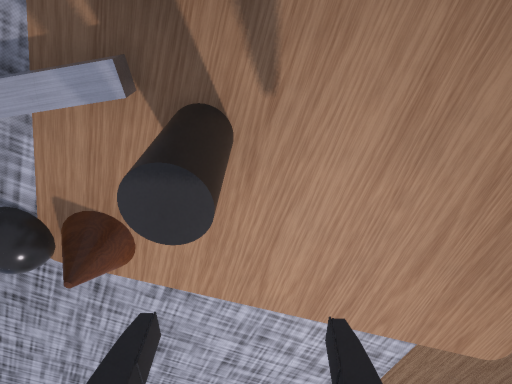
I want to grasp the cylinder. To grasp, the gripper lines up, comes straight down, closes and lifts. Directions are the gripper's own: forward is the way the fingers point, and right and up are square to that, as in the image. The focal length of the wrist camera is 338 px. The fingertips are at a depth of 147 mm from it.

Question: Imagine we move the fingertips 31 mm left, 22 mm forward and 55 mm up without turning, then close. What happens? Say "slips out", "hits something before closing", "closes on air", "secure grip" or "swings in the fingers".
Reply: secure grip

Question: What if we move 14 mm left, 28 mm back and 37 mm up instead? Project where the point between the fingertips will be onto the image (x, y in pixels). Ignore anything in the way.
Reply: (187, 320)

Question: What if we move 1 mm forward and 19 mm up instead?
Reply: (241, 293)
